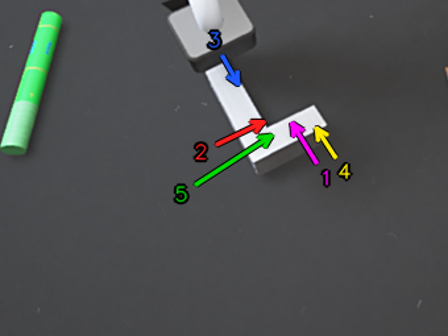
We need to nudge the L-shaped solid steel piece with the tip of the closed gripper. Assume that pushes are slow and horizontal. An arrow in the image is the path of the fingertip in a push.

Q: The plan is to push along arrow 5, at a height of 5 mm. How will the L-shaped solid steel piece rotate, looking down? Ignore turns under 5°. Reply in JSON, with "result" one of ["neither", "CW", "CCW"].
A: {"result": "CCW"}
